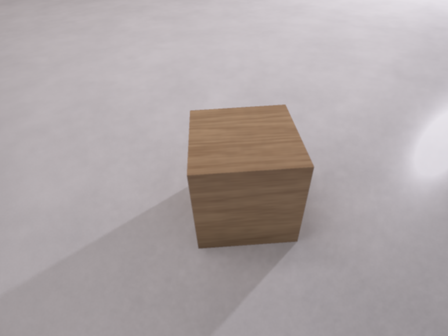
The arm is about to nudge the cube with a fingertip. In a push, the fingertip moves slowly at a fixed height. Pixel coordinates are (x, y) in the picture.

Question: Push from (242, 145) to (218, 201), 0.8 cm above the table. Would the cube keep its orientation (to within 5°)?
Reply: No
